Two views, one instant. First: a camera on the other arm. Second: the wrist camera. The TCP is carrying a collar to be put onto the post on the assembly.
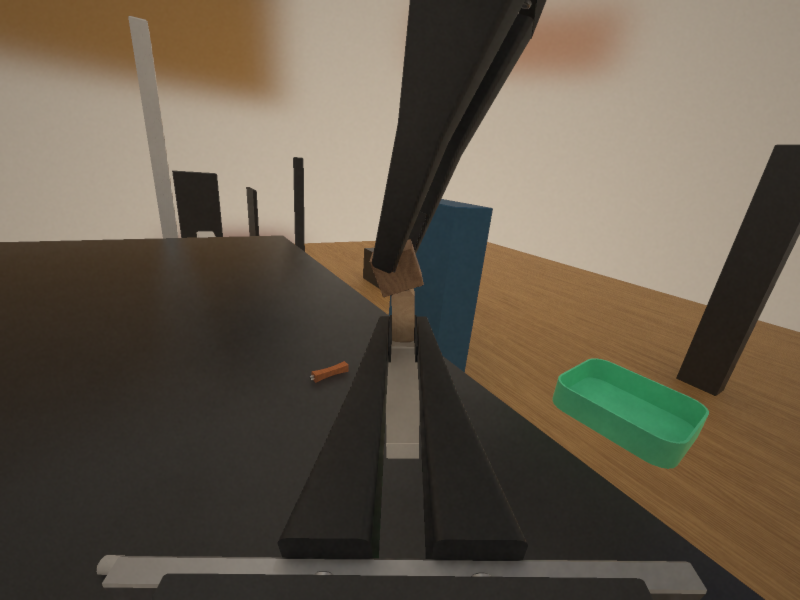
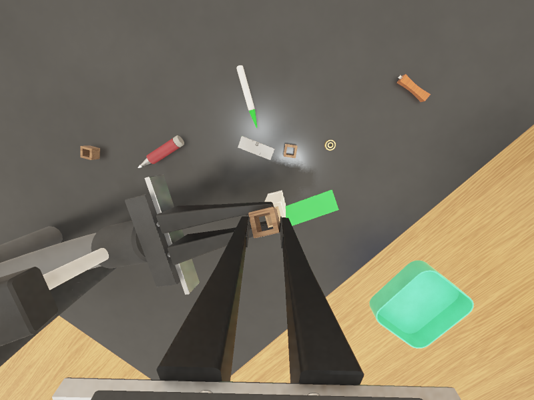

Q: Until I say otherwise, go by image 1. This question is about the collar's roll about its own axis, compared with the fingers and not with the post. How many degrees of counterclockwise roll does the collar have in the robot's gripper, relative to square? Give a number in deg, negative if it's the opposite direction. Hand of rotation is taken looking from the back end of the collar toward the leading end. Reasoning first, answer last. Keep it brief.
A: Across its leading end, its midline runs from [383, 290] to [422, 278]
Square in the fingers, that would run from [384, 288] to [422, 280]
So it's rolled about 15° counterclockwise
=> 15
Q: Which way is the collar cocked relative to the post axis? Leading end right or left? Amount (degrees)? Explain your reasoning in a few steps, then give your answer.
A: Leading end at [403, 284]
10 mm back along its center line: [396, 266]
If it were straight, that would be at [403, 265]
The difference has a component of 6.4 px left
At about 2.04 px/mm, that's 6.4 / 2.04 = 3.1 mm
Its back end leans asin(3.1 / 10) = 18° that way, so its leading end points right
=> 18° right
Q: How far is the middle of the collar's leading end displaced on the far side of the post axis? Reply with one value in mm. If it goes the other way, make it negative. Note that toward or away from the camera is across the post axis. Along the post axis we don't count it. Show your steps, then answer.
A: Image 1: leading end at [403, 284], post at [403, 288]
Image 2: leading end at [267, 222], post at [272, 220]
Let g be the gap along the axis, d the offset away from image 1's camera, and s the offset to the right in image 1
s ≈ -0.1 mm
In image 1 it looks 2.2 mm out along the axis: 0.95 g + 0.32 d = 2.2
In image 2 it looks -3.8 mm across the axis (right is positive): 0.91 d + 0.42 s = -3.8
Solving: g = 3.7 mm, d = -4.1 mm
=> -4.1
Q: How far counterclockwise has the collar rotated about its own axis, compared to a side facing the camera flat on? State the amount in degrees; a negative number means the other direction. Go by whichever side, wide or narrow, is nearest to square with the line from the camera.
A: -6
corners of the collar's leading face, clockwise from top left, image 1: [384, 283], [421, 272], [423, 285], [382, 298]
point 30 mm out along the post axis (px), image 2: [270, 231]
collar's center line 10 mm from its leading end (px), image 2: [265, 222]
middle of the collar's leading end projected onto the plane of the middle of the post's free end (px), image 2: [268, 221]
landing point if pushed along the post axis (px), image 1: [403, 291]
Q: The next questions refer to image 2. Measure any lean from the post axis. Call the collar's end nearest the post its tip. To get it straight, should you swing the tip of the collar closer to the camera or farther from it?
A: closer
